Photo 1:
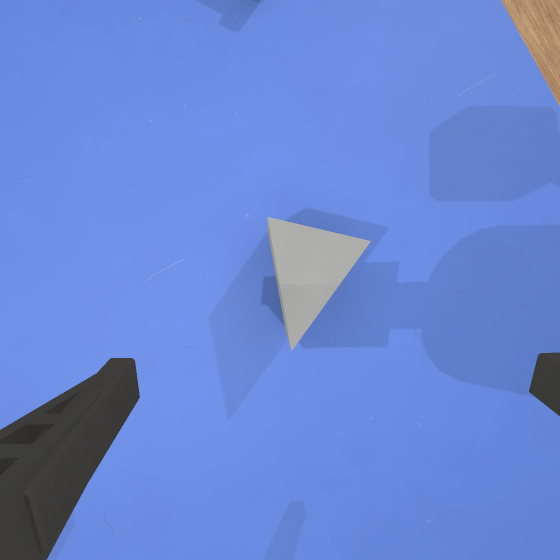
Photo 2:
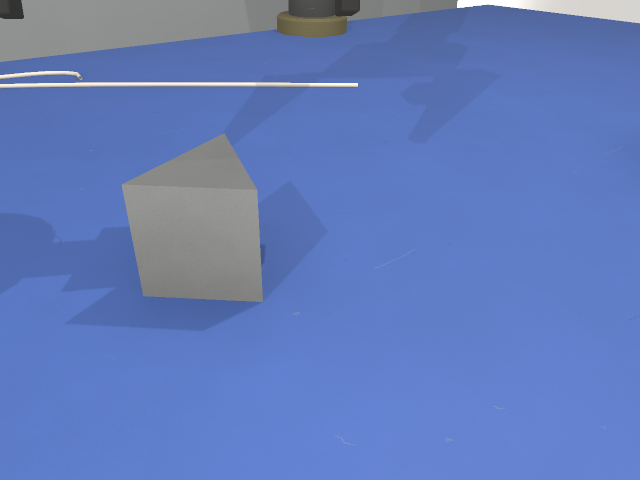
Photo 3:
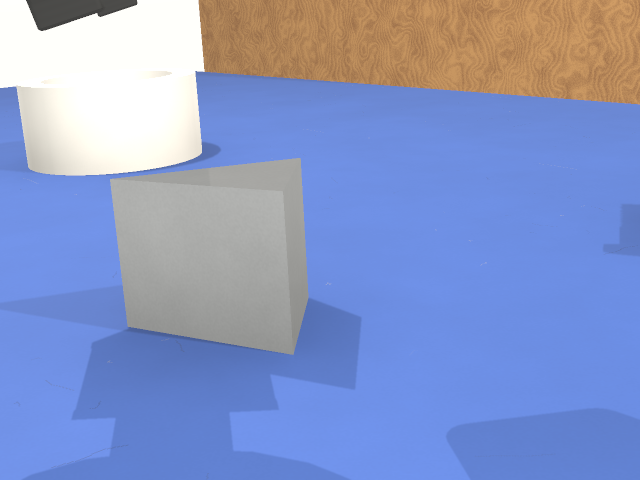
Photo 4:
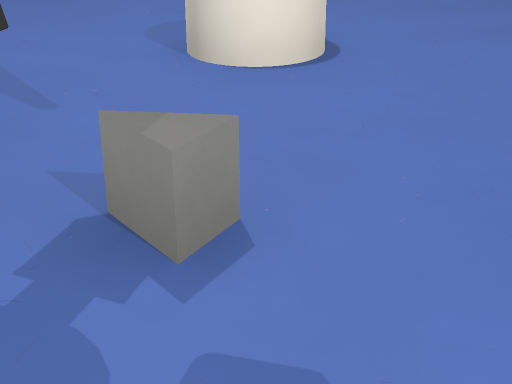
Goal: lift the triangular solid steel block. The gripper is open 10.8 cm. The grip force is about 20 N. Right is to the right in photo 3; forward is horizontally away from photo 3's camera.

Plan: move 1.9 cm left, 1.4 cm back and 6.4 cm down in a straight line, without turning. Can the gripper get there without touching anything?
Yes
